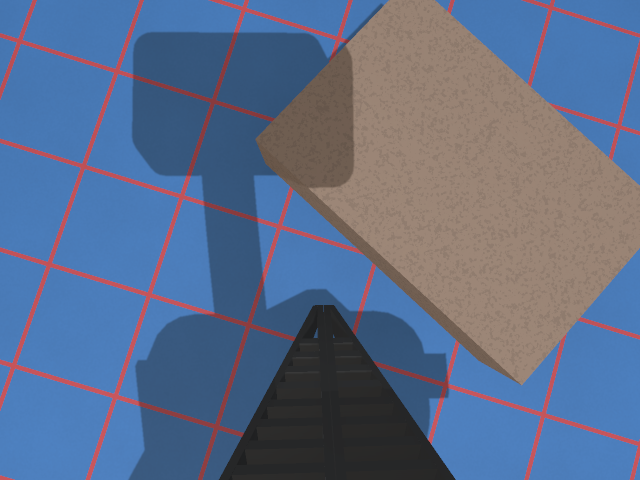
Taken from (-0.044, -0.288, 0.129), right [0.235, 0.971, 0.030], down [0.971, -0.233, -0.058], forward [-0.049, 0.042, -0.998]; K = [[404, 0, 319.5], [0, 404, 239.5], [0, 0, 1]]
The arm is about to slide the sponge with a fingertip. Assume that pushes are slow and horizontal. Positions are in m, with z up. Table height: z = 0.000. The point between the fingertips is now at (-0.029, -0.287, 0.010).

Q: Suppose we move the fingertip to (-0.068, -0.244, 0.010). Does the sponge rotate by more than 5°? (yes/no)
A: yes

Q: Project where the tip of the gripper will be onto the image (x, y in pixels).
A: (433, 153)

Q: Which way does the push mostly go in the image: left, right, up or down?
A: up

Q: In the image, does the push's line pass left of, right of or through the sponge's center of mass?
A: Left of it

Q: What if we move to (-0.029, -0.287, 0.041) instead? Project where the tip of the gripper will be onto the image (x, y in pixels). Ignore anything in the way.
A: (328, 332)
